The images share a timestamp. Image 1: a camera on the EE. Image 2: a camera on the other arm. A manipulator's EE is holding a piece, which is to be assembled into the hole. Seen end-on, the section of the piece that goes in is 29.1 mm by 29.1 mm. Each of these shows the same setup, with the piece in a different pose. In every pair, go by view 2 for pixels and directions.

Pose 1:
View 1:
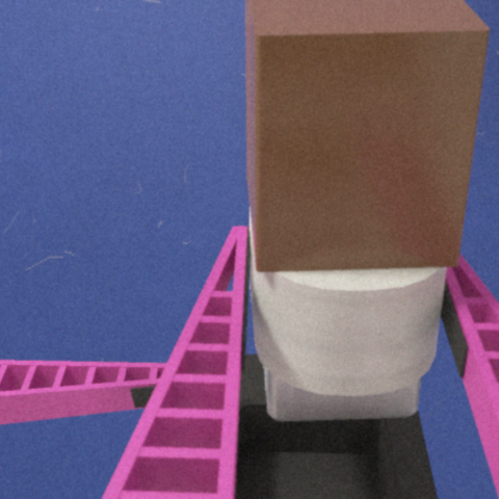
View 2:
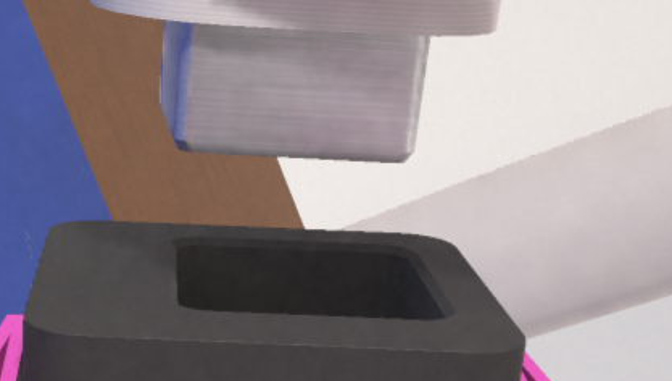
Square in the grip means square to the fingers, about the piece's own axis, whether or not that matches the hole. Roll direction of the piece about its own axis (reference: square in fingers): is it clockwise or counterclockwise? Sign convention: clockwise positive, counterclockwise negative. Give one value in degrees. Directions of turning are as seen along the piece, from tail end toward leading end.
-4
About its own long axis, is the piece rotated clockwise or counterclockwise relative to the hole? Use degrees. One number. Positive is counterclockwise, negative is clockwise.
4
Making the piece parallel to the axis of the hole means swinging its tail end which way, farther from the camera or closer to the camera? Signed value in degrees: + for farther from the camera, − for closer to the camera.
0
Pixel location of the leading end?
x=277, y=134
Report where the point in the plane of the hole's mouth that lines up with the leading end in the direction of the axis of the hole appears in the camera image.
x=267, y=264
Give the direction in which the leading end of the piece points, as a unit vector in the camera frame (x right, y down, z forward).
[-0.06, 0.93, 0.37]

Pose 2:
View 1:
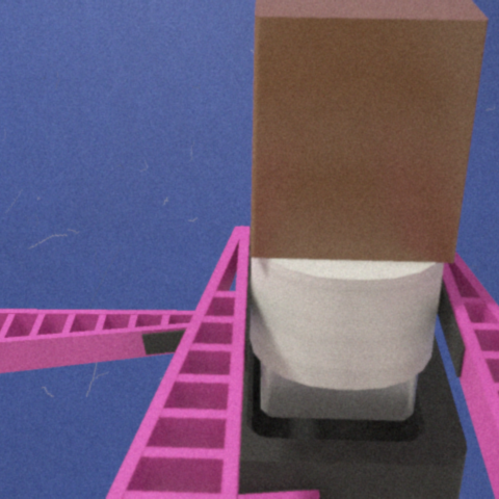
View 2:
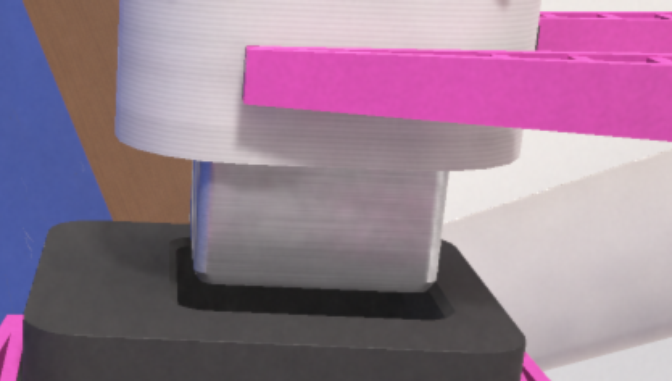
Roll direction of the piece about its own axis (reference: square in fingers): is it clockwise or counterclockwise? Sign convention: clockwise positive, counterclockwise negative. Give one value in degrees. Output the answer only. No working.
0
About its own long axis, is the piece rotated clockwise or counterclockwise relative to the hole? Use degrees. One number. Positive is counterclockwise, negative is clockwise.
0
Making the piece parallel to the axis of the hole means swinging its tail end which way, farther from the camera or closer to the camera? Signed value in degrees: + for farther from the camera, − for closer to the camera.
0
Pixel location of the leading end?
x=303, y=257
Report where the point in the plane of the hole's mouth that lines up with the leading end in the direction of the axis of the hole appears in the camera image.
x=302, y=274
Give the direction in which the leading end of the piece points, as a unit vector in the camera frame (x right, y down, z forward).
[-0.03, 0.93, 0.36]

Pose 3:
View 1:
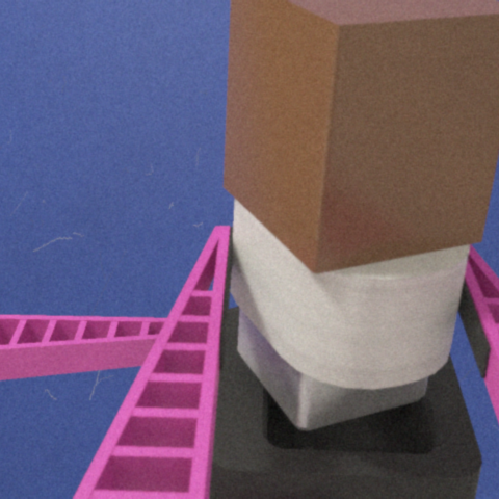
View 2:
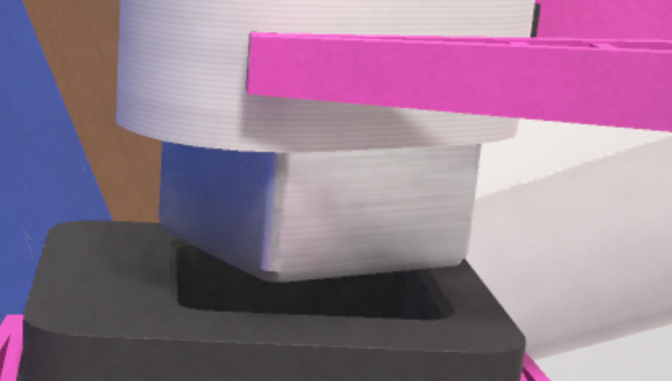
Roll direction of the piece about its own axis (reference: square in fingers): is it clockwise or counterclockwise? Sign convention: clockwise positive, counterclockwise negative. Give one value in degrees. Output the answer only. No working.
-26
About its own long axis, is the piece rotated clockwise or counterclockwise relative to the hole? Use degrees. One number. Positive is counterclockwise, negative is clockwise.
26
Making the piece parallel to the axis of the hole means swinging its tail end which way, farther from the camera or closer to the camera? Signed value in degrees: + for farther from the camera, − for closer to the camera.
-1
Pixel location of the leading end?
x=307, y=246
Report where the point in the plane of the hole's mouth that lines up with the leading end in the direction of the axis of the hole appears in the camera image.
x=304, y=283
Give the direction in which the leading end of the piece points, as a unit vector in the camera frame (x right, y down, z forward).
[-0.03, 0.94, 0.33]
